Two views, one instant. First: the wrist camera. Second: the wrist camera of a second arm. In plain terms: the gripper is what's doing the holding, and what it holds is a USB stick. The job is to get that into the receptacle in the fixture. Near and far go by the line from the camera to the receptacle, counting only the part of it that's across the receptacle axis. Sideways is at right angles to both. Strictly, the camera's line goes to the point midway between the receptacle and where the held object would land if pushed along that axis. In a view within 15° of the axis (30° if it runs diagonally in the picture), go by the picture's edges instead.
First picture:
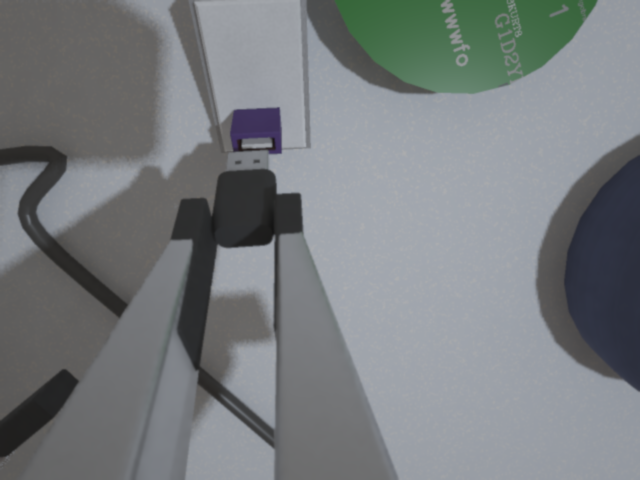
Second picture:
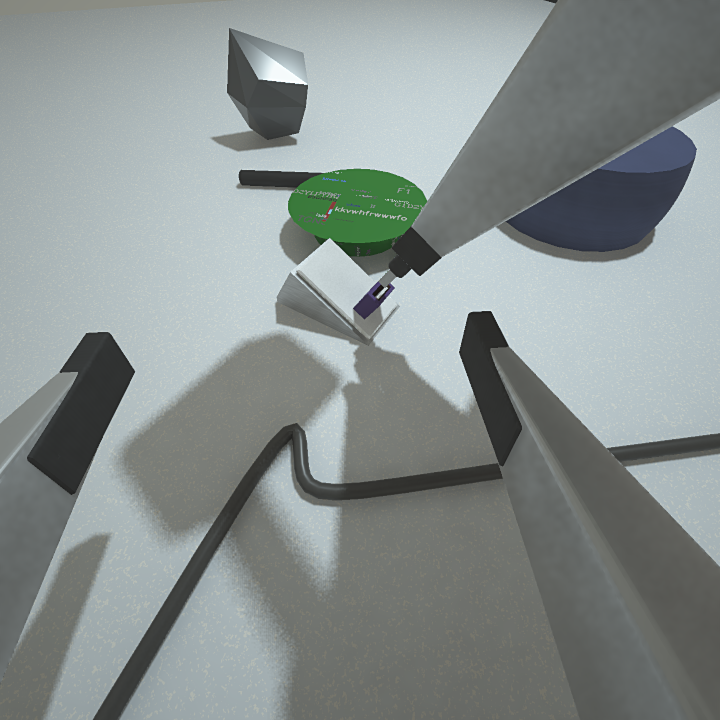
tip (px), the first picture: (249, 157)
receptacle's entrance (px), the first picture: (256, 144)
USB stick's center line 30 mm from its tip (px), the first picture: (244, 225)
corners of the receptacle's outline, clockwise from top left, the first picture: (236, 139), (274, 137), (276, 150), (238, 152)
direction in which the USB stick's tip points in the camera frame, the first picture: [-0.08, -0.70, 0.71]
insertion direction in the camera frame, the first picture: [-0.06, -0.70, 0.71]
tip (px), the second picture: (387, 277)
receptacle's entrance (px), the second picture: (381, 290)
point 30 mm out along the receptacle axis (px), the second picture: (415, 257)
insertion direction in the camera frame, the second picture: [-0.43, 0.32, 0.84]
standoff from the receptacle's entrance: 10.7 mm
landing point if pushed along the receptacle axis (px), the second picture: (376, 288)
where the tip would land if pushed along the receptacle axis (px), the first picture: (250, 138)
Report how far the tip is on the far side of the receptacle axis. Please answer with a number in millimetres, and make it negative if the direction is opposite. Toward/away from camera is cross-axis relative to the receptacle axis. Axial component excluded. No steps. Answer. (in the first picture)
-2.2
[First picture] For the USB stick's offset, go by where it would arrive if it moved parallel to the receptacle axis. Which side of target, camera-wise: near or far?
Near.
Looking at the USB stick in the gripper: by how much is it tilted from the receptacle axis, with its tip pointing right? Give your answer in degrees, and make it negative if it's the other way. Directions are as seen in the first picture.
-1.0
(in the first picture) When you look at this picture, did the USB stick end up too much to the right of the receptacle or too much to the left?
left
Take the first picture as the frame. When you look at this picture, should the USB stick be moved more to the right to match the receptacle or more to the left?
right
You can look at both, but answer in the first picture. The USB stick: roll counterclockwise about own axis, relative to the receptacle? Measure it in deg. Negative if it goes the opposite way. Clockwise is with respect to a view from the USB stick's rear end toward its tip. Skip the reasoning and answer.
0.0
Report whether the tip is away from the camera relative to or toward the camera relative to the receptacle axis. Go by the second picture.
toward
